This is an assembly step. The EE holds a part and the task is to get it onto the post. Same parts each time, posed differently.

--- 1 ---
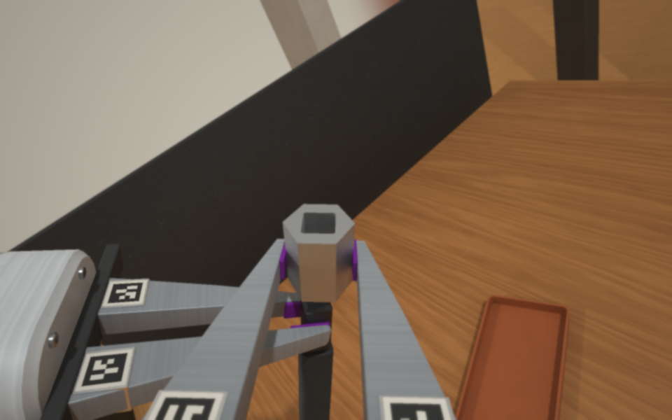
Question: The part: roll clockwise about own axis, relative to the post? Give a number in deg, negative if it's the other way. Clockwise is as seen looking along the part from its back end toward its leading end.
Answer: 17
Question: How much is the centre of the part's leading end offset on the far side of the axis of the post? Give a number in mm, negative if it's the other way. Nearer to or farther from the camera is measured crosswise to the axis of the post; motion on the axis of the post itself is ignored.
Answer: 0.4
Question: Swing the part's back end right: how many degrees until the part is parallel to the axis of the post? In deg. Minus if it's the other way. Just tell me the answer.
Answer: 2
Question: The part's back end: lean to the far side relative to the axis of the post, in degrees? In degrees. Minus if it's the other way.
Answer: -5
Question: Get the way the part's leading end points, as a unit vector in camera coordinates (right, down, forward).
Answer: [-0.01, 0.80, 0.60]

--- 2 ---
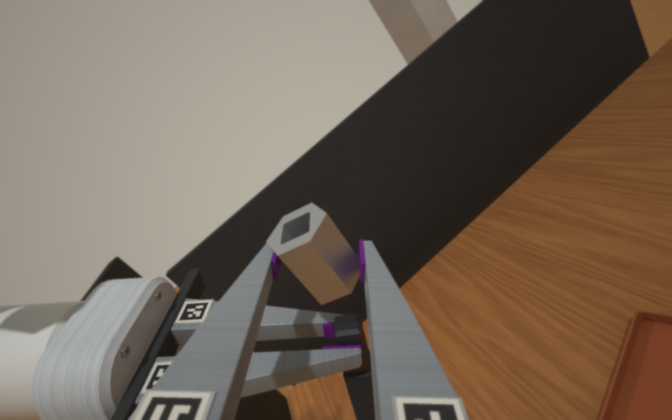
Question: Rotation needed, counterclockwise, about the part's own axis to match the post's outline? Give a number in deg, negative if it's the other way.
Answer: 0
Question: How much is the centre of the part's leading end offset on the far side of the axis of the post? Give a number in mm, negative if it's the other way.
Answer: 2.0
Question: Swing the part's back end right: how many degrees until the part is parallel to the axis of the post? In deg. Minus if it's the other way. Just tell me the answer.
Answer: 18
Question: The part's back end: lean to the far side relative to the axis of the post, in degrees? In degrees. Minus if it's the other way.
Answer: -3
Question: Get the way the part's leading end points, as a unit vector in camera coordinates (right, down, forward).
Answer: [0.49, 0.70, 0.52]

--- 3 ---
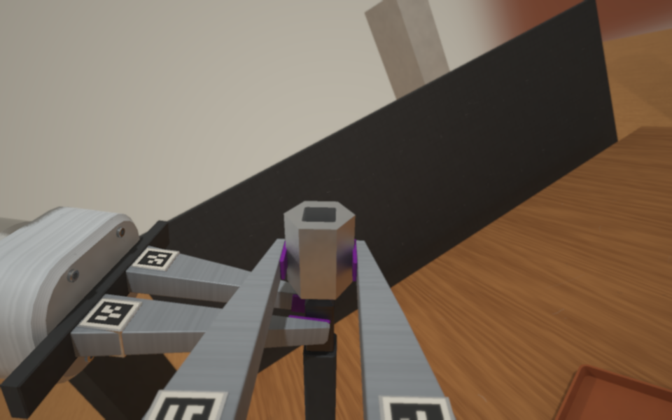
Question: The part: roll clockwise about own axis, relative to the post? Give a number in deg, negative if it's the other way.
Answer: 0
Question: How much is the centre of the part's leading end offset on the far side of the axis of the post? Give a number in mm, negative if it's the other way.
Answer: 0.0
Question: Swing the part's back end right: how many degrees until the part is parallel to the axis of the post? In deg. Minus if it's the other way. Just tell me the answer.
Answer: 0
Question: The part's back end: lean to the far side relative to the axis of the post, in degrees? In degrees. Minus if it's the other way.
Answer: 0
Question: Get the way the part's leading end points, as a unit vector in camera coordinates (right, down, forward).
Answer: [-0.01, 0.90, 0.44]

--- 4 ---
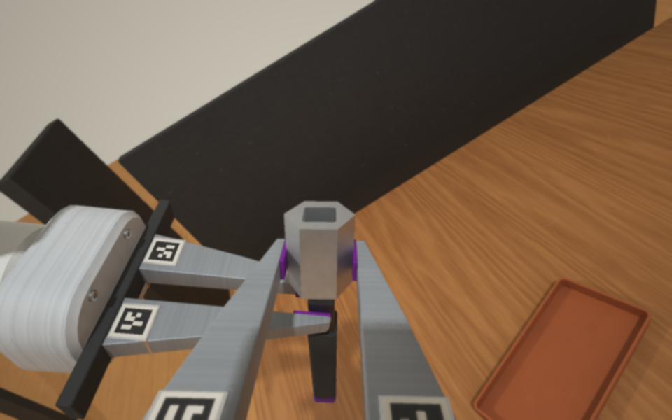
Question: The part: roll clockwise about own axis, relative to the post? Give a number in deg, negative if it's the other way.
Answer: -1
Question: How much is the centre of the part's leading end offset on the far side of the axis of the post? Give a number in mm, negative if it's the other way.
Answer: -6.2
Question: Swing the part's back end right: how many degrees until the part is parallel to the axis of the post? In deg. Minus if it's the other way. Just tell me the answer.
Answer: -1
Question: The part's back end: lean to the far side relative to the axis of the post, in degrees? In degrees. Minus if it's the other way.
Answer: 19
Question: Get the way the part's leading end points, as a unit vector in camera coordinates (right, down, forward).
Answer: [-0.01, 0.90, 0.44]

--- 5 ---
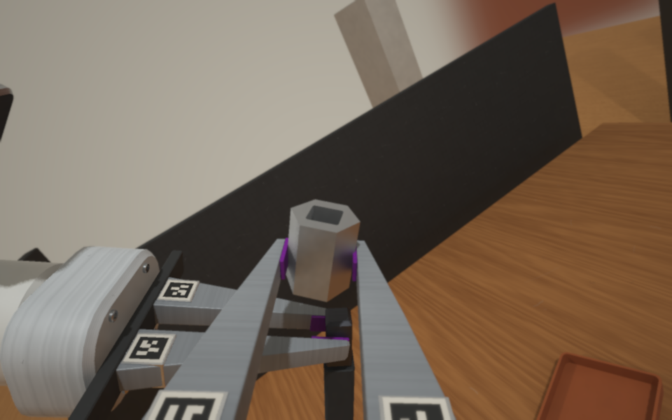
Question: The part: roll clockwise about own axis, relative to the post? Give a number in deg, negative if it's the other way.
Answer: 14
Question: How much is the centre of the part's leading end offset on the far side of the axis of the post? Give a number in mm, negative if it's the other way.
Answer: -8.0
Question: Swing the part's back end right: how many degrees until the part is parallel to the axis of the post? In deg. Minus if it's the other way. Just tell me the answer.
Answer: -7
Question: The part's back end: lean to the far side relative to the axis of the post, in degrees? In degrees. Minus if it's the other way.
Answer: 0
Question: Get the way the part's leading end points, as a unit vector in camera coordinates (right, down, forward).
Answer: [-0.12, 0.89, 0.44]

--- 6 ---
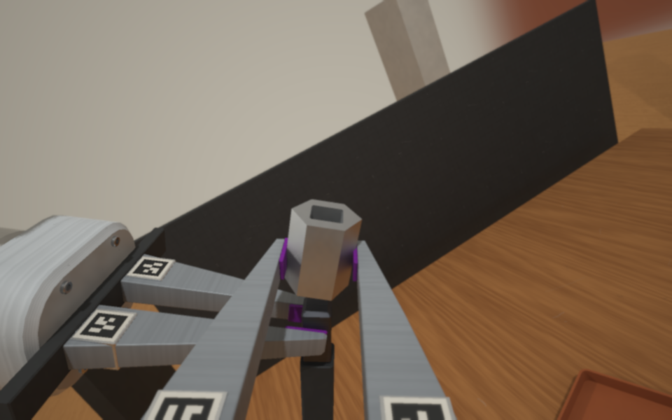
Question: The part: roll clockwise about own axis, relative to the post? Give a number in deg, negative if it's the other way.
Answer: 0
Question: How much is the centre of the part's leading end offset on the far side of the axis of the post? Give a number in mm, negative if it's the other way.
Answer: 3.3
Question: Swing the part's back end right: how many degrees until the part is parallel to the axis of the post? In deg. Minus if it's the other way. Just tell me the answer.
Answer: -8
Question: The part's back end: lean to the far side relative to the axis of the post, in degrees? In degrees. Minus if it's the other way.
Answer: 1
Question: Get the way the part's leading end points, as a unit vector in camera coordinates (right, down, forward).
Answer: [-0.16, 0.90, 0.41]

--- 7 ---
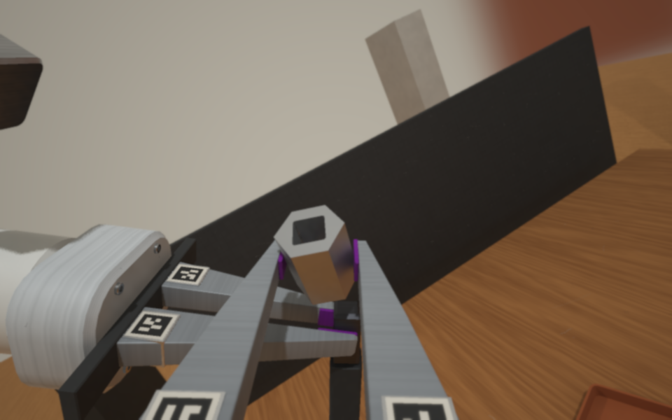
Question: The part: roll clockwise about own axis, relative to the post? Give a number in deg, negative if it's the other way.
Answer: -3
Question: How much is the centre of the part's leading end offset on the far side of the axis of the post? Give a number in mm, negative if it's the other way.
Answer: -1.0
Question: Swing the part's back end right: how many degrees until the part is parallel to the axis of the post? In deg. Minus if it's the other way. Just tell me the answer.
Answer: 13
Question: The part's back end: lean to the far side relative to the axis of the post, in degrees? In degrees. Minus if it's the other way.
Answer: -21
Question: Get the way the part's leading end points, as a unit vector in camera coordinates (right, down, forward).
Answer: [0.21, 0.71, 0.68]

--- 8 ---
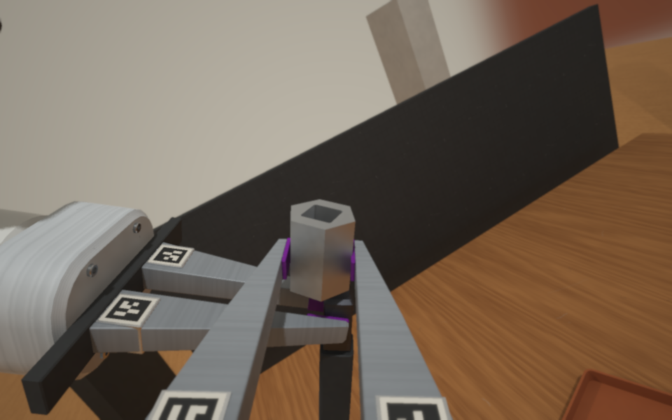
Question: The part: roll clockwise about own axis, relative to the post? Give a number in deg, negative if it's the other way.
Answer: 23
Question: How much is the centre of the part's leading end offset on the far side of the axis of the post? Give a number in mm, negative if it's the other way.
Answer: 0.5
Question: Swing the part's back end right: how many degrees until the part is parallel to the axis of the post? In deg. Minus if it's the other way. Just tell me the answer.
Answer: -2
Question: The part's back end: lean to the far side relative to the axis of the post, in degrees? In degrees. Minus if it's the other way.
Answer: 1
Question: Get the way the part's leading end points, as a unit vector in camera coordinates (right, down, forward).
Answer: [-0.06, 0.91, 0.41]
